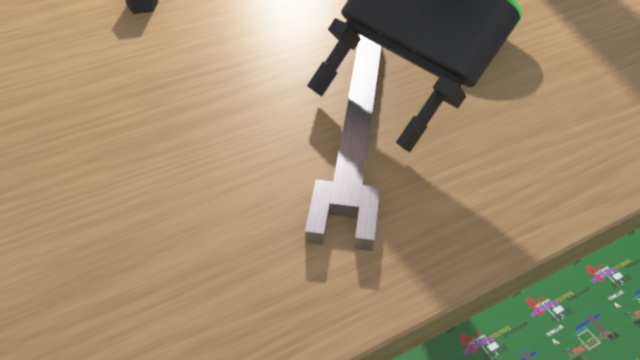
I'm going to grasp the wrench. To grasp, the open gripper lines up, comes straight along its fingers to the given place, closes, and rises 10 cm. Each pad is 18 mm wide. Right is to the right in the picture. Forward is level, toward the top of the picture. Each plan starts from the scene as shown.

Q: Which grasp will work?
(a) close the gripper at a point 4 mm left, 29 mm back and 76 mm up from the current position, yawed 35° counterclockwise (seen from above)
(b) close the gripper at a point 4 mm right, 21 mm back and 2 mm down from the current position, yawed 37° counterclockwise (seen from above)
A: (b)

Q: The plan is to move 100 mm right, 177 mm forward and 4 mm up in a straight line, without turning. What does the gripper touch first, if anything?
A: The wrench

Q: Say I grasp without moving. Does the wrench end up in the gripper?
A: No
